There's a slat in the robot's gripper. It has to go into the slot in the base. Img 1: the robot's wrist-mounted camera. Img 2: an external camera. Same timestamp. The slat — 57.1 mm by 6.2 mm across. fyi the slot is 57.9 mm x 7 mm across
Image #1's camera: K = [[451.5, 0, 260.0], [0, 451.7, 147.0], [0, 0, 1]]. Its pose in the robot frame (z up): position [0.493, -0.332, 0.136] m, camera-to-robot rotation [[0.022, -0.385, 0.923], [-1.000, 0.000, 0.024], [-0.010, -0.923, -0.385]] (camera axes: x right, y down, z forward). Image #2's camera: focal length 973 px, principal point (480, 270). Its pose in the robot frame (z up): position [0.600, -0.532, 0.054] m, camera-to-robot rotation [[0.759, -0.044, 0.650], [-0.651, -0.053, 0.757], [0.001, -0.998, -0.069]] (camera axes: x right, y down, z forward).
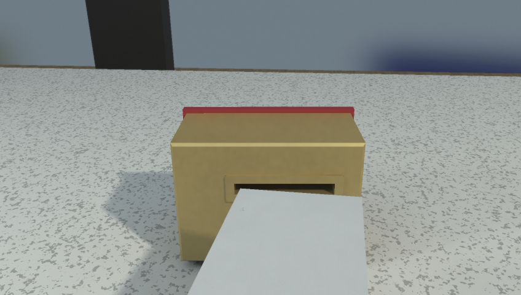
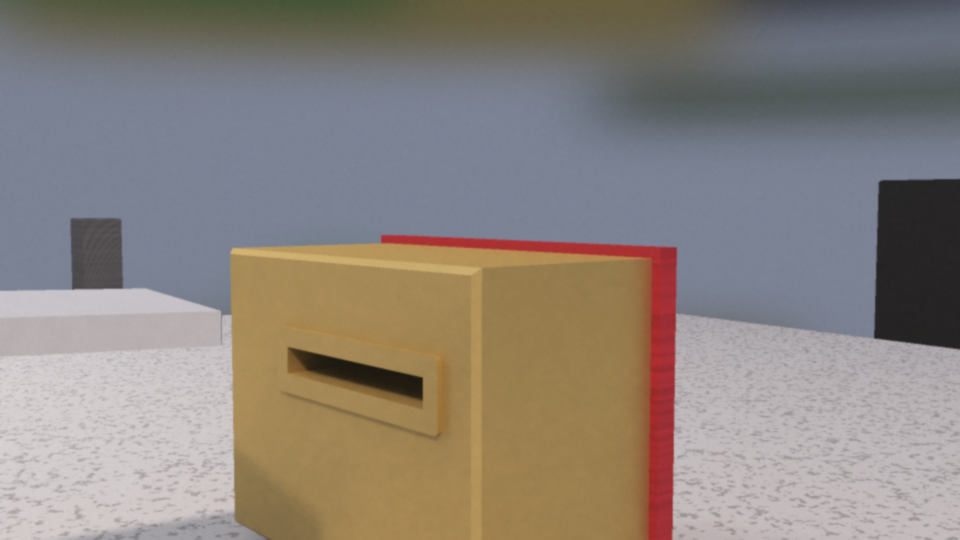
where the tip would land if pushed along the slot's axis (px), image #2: (362, 299)
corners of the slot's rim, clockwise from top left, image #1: (234, 183), (334, 183), (334, 194), (234, 194)
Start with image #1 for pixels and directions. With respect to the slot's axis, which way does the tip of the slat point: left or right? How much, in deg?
9 degrees right
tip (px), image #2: (179, 313)
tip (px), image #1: (299, 198)
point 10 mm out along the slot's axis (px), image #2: (311, 380)
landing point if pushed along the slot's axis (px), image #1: (295, 160)
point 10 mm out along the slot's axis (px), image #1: (284, 197)
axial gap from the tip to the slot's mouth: 43.9 mm
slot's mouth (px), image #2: (348, 375)
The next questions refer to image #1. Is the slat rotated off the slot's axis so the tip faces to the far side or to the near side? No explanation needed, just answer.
far side
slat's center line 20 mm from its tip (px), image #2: (73, 317)
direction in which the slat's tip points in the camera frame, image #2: [0.85, -0.01, 0.53]
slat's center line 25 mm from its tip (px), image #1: (293, 225)
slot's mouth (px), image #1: (284, 189)
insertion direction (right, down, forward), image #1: [0.02, -0.39, 0.92]
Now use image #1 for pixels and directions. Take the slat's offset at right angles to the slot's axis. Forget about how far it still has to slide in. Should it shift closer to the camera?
No
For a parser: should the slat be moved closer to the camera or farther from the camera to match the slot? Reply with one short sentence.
It should be moved farther from the camera.
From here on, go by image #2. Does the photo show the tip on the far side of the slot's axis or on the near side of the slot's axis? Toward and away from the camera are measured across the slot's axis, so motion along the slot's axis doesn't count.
near side
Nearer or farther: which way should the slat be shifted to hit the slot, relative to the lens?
Farther
